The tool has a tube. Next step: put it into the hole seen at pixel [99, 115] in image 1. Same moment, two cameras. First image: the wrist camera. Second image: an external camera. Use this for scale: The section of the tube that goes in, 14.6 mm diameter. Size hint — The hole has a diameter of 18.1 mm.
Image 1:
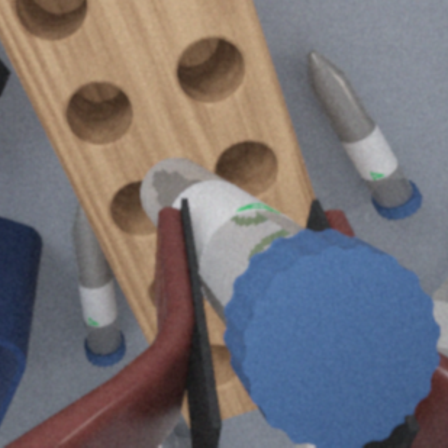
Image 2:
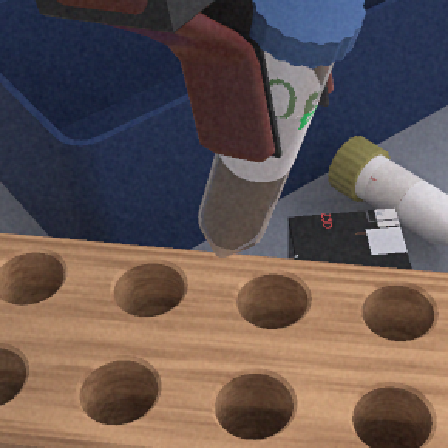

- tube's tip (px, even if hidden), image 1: (163, 181)
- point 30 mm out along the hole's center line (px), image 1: (101, 167)
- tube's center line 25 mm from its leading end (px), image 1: (191, 206)
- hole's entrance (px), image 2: (272, 298)
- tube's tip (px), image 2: (221, 251)
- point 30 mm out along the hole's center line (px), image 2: (270, 213)
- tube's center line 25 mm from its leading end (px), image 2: (242, 189)
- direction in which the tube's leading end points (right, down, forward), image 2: [-0.23, 0.49, 0.84]
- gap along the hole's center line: 28.0 mm
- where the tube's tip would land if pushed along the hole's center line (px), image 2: (227, 329)
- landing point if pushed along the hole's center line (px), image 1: (151, 130)
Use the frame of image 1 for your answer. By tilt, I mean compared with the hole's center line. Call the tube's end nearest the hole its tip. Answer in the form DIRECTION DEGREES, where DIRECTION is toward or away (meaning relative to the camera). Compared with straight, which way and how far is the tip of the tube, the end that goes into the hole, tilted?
away 17
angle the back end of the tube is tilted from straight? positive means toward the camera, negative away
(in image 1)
+17°
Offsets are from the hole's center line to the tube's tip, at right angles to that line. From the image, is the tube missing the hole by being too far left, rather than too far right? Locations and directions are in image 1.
No
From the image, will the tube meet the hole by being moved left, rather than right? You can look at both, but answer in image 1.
Yes
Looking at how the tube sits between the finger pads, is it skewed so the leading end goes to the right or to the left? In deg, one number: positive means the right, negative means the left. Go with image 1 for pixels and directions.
-7
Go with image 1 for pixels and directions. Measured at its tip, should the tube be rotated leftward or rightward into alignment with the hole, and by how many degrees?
Rightward, 7°
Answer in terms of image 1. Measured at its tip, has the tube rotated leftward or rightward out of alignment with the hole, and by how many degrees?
Leftward, 7°
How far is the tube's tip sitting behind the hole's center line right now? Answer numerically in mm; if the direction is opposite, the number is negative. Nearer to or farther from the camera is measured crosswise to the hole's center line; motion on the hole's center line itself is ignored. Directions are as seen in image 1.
6.6
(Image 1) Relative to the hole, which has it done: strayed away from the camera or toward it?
away
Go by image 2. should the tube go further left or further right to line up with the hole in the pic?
further right
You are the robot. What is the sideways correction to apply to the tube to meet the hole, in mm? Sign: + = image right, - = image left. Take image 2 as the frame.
+11.4 mm
